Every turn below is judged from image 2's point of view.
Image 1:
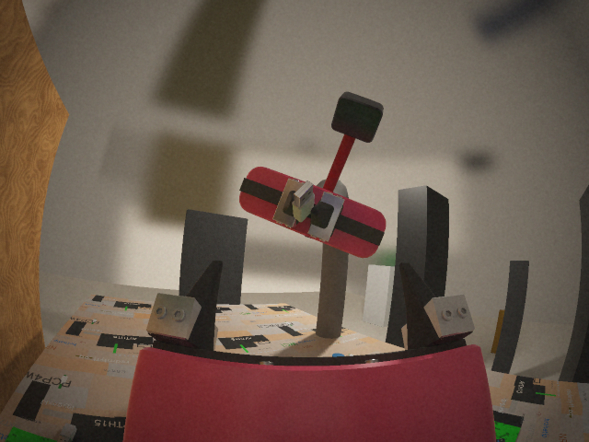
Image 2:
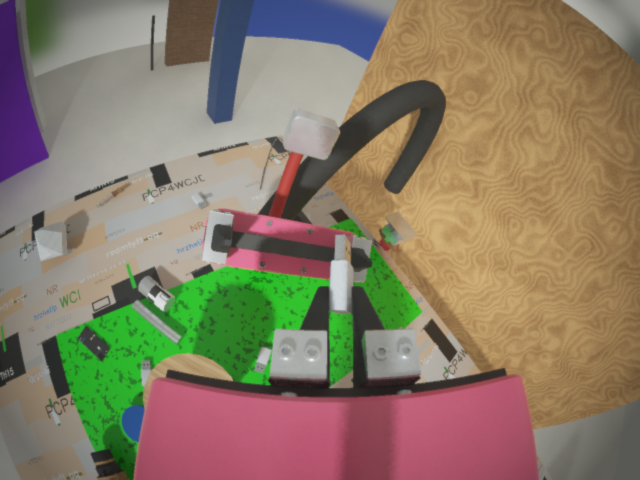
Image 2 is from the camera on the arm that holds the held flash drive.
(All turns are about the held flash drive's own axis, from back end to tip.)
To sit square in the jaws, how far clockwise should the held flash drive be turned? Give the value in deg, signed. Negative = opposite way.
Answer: +18

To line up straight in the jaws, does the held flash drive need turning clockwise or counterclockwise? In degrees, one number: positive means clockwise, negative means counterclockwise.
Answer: +18

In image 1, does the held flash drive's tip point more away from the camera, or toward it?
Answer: toward
